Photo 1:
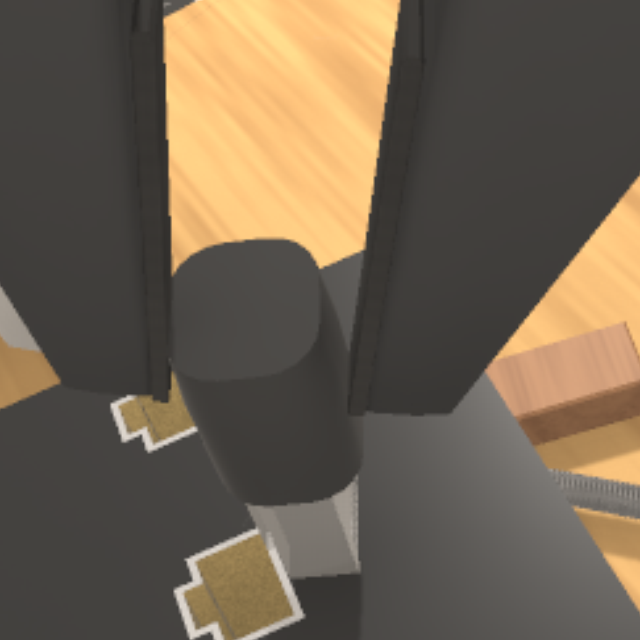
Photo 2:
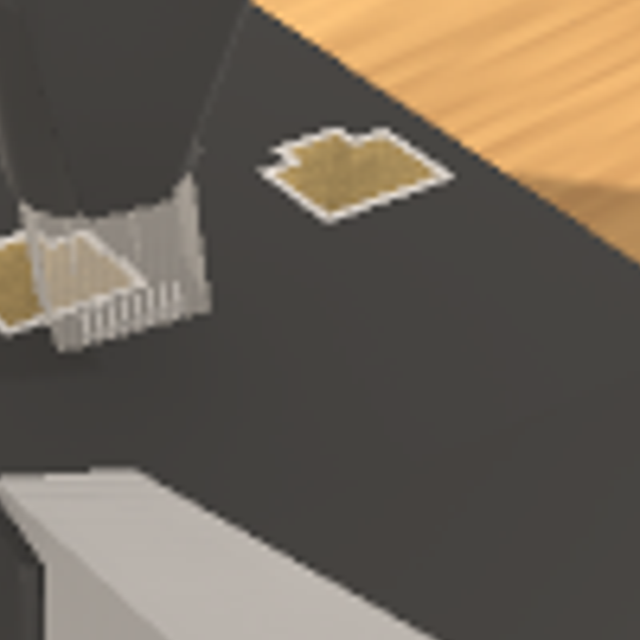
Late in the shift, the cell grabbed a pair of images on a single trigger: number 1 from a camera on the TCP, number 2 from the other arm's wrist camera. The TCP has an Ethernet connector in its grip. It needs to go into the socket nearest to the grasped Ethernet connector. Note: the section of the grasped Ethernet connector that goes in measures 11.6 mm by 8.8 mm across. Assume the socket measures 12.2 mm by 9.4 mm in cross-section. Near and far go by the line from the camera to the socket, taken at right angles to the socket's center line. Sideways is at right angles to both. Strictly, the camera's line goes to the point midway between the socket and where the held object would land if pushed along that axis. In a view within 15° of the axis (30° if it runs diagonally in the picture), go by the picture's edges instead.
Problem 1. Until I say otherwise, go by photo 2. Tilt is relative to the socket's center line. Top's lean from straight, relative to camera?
10° toward the camera.
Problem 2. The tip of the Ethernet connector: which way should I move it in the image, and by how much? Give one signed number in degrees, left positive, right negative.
11°
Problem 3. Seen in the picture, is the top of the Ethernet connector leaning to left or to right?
left
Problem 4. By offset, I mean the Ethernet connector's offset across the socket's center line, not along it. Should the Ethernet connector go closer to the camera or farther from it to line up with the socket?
Farther
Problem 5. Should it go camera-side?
No.
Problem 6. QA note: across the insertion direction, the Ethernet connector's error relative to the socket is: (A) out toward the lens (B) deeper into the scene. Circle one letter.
A
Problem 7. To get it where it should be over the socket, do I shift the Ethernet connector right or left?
left
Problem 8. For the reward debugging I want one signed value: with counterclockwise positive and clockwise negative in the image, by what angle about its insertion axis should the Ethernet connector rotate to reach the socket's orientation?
21°
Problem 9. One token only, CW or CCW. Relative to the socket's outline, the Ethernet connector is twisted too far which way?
CW
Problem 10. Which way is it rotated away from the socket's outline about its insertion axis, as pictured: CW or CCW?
CW
